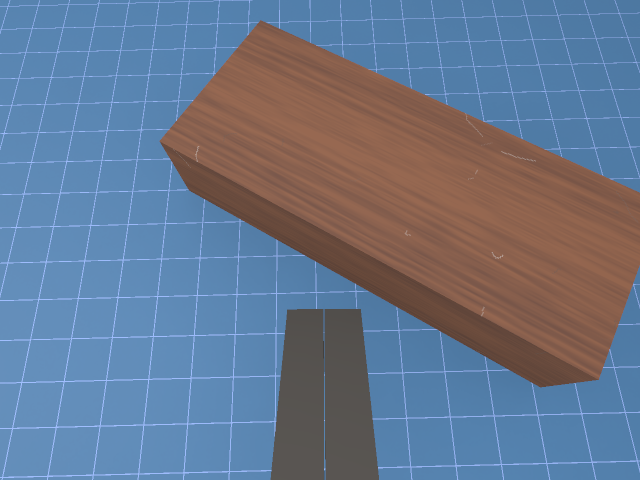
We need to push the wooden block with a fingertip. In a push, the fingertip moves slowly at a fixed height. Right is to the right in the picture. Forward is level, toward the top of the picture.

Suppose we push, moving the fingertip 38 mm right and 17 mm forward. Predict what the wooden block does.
It slides, and turns counterclockwise by about 20° (seen from above).
